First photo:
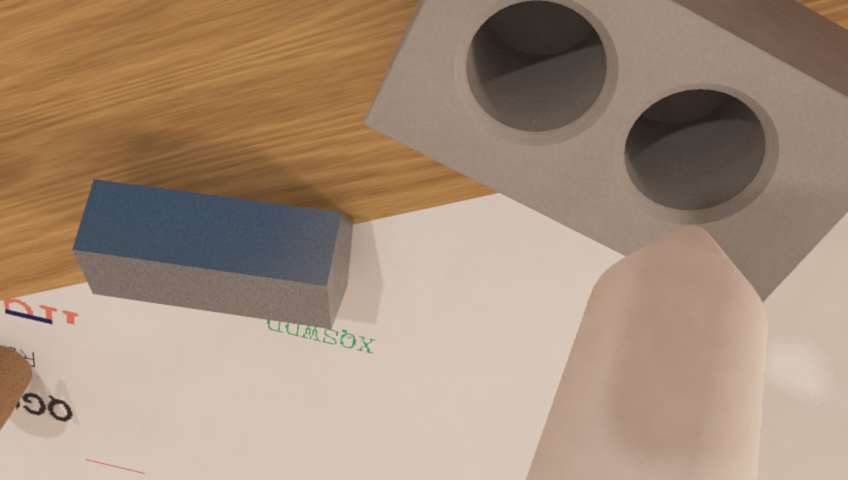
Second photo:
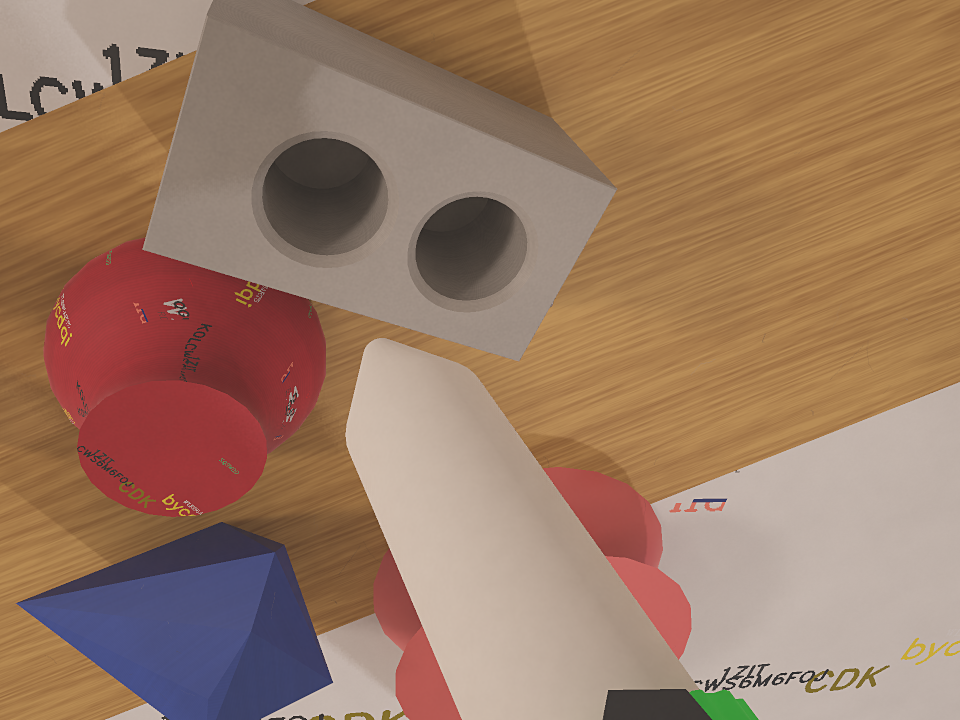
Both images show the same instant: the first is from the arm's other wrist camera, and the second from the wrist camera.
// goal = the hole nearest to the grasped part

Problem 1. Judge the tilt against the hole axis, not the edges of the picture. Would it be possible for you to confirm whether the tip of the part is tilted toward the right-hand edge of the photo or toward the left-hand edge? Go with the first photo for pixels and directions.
It is tilted toward the right-hand edge.
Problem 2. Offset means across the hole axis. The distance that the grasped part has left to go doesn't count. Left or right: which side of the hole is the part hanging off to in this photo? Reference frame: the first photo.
left
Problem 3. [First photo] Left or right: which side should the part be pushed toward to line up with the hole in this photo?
right
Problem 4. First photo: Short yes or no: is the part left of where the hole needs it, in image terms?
Yes
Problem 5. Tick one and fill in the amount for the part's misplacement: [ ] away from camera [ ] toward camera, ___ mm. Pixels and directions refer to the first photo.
Toward camera, 10 mm
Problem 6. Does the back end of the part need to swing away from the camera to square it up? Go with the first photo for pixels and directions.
Yes
